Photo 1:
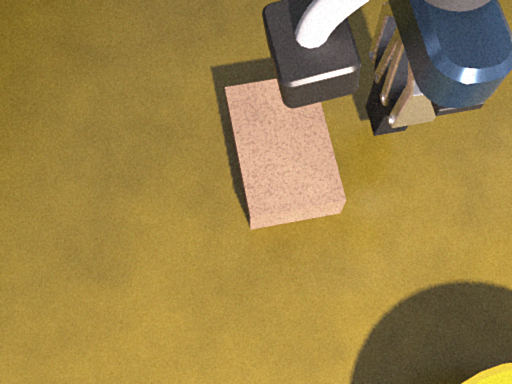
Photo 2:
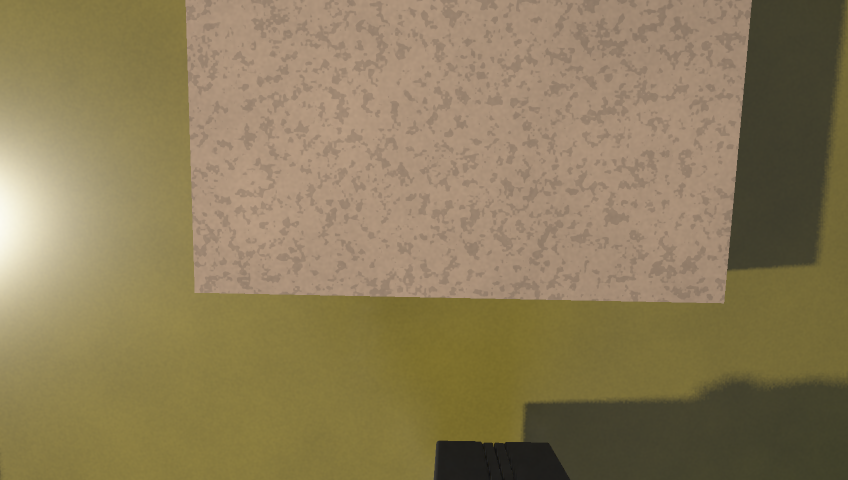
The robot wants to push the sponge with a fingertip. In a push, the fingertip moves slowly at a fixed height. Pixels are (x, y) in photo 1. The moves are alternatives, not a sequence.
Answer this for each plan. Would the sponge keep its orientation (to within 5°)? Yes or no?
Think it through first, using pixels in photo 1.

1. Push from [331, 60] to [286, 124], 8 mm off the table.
Center of mass: [282, 149]
Looking along the push, its line passes 9 mm right of the center of mass.
Pushing on the right turns it counterclockwise.
Answer: No

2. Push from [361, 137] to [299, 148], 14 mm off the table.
Center of mass: [282, 149]
Looking along the push, its line passes 1 mm left of the center of mass.
That leaves almost no lever to turn it.
Answer: Yes

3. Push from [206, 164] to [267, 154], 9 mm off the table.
Center of mass: [282, 149]
Looking along the push, its line passes 1 mm left of the center of mass.
That leaves almost no lever to turn it.
Answer: Yes
